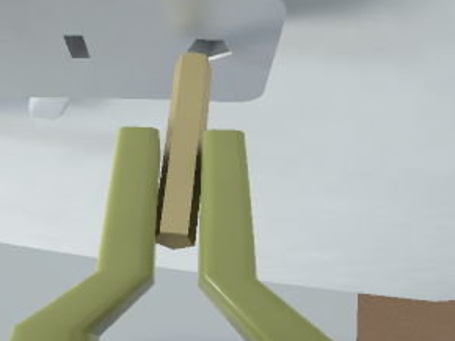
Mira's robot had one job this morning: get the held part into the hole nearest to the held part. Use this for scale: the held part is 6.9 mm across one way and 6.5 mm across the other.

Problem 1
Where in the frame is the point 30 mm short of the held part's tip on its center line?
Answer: [177, 206]
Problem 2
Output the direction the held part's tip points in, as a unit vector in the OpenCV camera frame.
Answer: [0.15, -0.88, 0.44]
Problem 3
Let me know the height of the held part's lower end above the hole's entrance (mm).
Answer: 3 mm
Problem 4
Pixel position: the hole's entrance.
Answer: [209, 49]
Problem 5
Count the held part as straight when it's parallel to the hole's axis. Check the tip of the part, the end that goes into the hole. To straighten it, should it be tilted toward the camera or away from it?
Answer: Toward the camera
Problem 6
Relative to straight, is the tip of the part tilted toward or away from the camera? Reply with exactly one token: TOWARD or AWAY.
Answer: AWAY
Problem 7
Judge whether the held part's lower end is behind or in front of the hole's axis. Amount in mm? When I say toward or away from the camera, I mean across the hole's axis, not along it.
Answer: in front, 1 mm
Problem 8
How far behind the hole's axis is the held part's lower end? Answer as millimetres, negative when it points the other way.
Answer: -1
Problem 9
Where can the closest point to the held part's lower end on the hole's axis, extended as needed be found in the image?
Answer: [209, 65]
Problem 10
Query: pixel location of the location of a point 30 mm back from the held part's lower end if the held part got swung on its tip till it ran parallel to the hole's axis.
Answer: [188, 221]
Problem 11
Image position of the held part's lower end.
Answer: [193, 62]
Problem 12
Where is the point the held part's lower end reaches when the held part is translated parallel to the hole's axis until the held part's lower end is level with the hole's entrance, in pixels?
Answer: [194, 47]
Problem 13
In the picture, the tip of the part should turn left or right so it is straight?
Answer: left
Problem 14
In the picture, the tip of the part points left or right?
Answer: right
